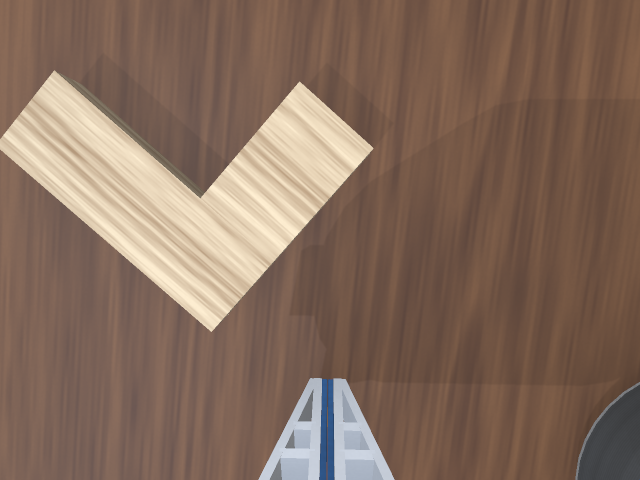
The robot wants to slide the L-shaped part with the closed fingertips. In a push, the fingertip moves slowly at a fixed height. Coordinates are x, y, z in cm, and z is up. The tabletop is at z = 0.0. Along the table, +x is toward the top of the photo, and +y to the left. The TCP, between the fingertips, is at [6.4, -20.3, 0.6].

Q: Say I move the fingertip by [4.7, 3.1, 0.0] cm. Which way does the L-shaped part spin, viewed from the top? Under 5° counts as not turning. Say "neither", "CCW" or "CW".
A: neither

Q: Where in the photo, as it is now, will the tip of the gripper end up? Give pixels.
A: [226, 240]

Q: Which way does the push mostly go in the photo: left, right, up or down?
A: up

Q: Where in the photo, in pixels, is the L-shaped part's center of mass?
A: [194, 194]

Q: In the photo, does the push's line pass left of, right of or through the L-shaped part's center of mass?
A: Through it
